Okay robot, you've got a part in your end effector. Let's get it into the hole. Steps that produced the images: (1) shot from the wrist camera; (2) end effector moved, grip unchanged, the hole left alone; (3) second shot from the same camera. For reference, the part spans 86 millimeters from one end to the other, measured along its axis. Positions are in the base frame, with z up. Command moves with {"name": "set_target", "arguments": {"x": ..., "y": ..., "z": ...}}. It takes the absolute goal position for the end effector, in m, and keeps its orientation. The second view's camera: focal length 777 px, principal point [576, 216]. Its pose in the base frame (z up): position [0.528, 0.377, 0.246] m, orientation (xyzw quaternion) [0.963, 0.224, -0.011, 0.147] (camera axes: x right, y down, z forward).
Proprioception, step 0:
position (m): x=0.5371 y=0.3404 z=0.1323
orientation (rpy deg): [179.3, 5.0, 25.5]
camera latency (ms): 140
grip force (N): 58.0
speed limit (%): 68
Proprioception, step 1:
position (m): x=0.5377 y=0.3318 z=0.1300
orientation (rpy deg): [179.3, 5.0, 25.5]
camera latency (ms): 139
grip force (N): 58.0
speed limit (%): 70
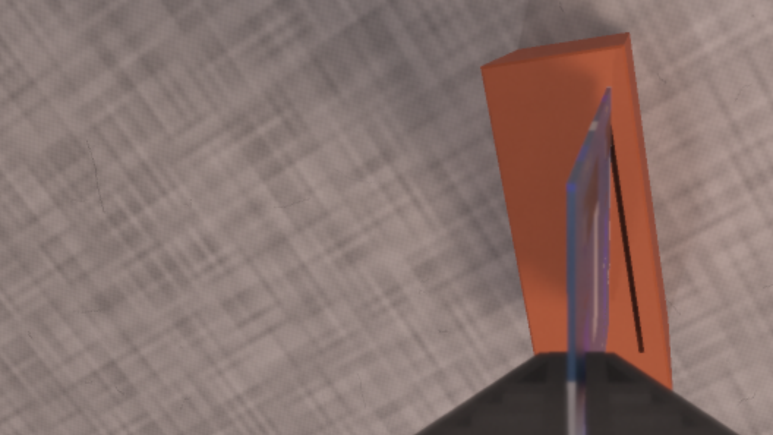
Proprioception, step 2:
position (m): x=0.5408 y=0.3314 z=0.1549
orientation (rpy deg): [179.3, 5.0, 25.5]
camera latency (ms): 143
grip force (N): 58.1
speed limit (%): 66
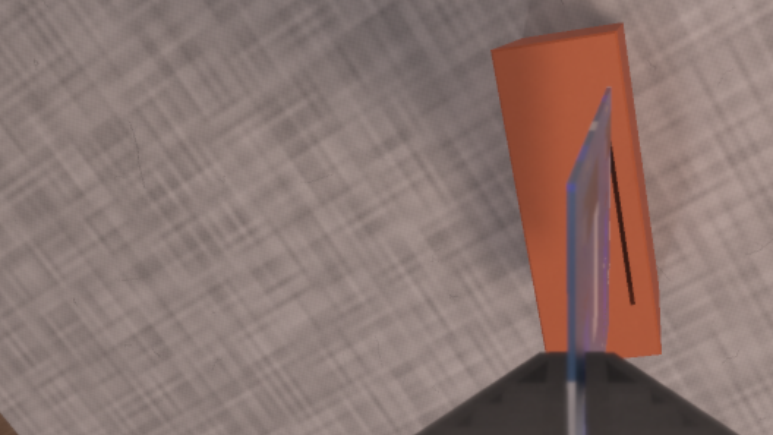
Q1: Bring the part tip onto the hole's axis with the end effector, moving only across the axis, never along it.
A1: {"name": "set_target", "arguments": {"x": 0.5452, "y": 0.3253, "z": 0.1549}}
